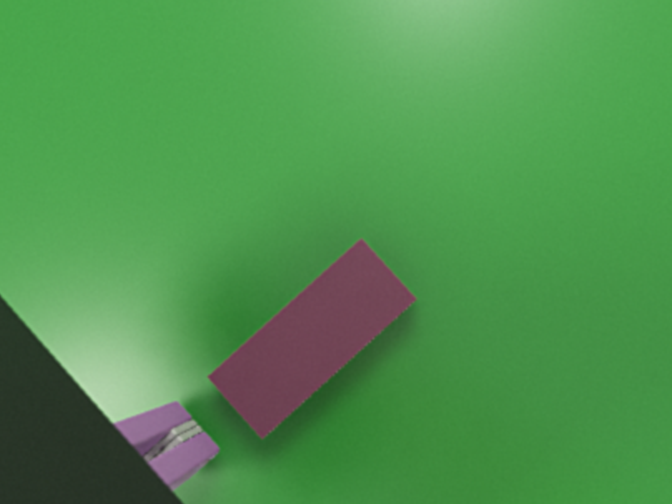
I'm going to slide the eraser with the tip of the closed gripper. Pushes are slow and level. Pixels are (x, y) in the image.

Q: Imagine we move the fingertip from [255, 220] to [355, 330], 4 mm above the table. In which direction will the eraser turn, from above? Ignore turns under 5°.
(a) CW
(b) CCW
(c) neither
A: a
